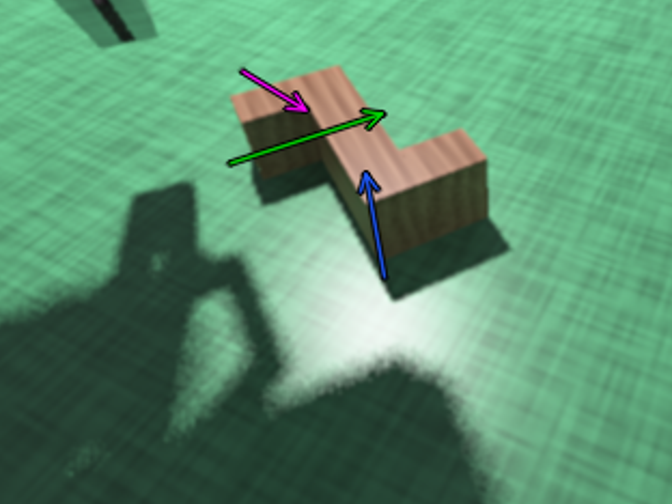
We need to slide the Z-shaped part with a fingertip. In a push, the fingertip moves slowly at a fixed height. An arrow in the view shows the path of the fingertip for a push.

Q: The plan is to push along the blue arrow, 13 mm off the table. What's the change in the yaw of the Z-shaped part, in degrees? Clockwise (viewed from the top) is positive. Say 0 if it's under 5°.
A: 0
